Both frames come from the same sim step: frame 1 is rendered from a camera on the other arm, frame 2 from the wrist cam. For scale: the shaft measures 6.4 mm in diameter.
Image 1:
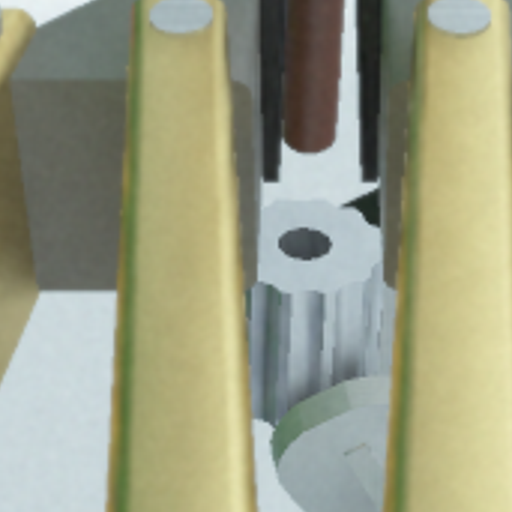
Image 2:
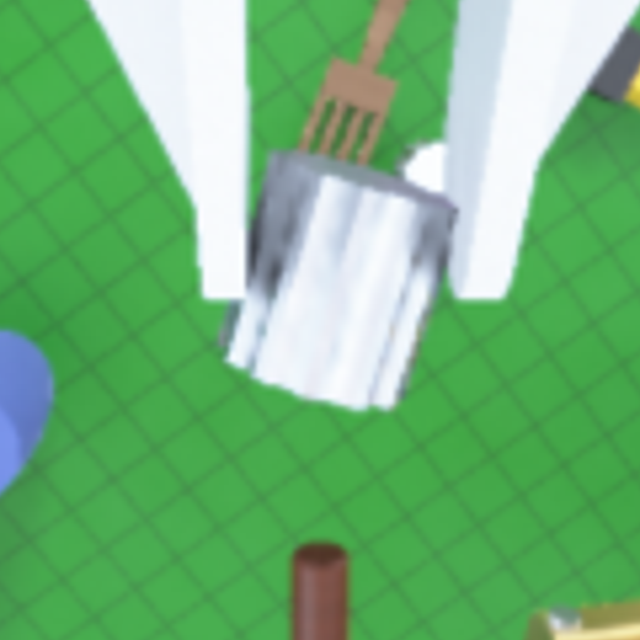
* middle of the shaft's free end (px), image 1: x=308, y=136
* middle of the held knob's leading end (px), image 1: x=304, y=243
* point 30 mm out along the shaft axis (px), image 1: x=301, y=296
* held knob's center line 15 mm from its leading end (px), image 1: x=300, y=342
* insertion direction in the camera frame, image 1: [0.04, -0.76, -0.65]
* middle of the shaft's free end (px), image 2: x=320, y=552
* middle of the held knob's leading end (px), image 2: x=310, y=370
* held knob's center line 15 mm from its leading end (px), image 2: x=351, y=232
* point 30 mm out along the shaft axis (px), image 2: x=324, y=287
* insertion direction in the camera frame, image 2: [0.00, 0.95, 0.30]
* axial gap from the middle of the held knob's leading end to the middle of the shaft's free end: 21.3 mm
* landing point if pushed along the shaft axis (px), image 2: x=308, y=554
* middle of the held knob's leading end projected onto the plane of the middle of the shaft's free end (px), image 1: x=310, y=126
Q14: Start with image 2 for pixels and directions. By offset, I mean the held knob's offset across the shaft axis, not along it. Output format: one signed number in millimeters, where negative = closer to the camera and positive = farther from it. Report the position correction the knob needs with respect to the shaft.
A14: 0.6
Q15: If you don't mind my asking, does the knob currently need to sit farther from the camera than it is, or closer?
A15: farther
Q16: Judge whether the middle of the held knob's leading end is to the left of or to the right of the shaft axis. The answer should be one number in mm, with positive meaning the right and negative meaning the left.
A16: -1.4
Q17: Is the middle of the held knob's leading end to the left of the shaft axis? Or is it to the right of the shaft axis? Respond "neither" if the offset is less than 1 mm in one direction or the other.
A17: left
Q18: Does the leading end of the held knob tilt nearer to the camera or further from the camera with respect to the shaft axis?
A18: nearer
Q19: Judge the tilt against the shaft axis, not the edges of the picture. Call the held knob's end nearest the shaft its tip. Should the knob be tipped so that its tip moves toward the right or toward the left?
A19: Its tip should move toward the right.
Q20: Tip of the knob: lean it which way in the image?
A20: Right
